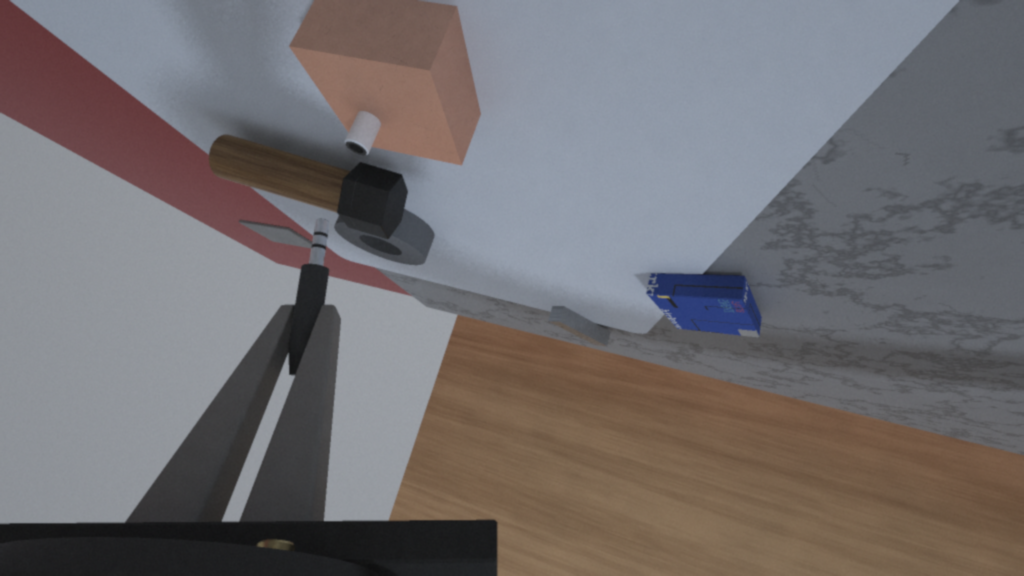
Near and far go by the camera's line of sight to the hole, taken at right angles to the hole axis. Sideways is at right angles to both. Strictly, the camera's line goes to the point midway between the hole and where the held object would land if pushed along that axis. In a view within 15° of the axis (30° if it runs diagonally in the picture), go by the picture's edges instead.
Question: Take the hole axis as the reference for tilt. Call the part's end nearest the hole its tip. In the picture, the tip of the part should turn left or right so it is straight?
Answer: right

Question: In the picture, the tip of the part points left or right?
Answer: left

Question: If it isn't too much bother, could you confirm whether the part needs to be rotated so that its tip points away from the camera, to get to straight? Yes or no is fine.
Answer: No

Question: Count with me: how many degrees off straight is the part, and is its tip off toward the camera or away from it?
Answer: 10 degrees, away from the camera.

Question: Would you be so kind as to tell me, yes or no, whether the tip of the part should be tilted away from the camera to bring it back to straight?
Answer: No
